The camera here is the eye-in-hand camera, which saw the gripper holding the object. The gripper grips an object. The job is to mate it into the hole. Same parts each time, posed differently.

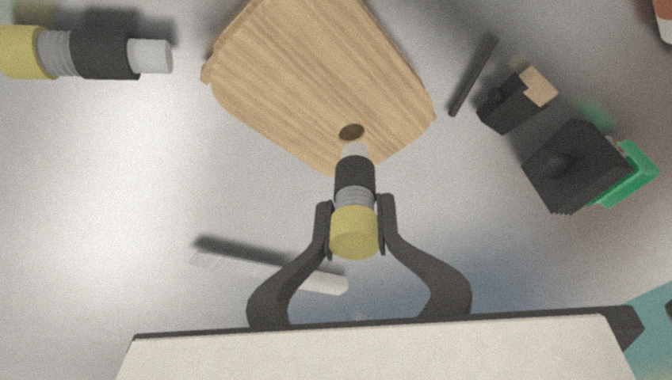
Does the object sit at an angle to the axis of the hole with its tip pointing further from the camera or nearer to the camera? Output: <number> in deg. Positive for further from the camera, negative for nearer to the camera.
+8
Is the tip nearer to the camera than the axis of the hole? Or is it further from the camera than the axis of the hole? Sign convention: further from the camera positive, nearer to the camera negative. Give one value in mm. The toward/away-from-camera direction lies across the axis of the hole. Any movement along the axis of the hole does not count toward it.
-2
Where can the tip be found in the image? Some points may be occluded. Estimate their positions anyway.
[355, 151]
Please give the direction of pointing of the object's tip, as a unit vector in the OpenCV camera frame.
[0.04, -0.73, 0.68]

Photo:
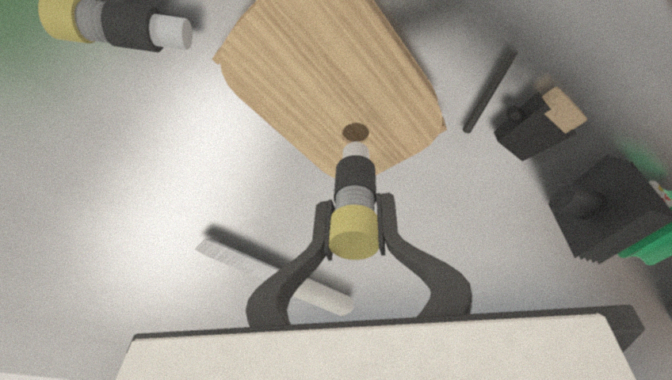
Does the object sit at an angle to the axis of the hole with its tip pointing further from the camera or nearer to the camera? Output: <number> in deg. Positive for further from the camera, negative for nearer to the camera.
0
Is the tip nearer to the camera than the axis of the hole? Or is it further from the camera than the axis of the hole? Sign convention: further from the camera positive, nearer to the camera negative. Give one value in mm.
0
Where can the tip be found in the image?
[355, 151]
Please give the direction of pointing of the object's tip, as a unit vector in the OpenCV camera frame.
[0.05, -0.72, 0.69]

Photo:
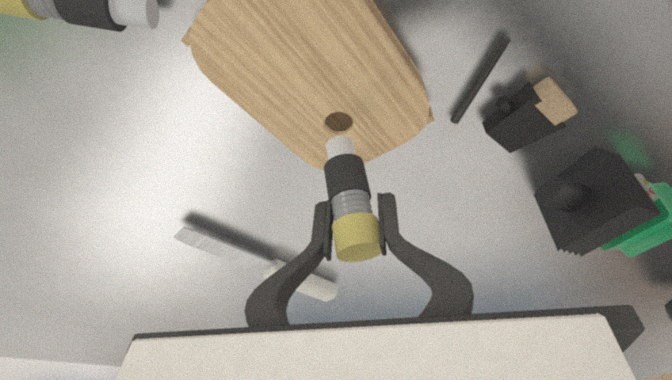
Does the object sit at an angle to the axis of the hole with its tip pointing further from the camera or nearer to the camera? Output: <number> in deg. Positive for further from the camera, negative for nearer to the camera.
-8
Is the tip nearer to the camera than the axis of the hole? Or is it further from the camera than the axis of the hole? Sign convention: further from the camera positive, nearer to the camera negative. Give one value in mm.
+3
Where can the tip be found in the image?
[339, 144]
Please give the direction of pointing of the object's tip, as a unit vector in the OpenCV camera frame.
[-0.14, -0.84, 0.53]

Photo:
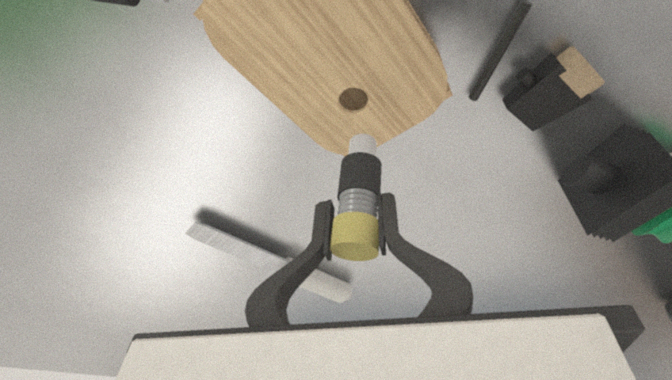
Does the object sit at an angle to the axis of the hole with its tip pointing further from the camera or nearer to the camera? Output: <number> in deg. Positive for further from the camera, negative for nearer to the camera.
-10
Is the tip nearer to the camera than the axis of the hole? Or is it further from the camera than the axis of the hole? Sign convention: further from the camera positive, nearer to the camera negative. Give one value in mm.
+11
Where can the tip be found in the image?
[363, 142]
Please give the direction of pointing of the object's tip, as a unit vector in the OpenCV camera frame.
[0.10, -0.84, 0.53]
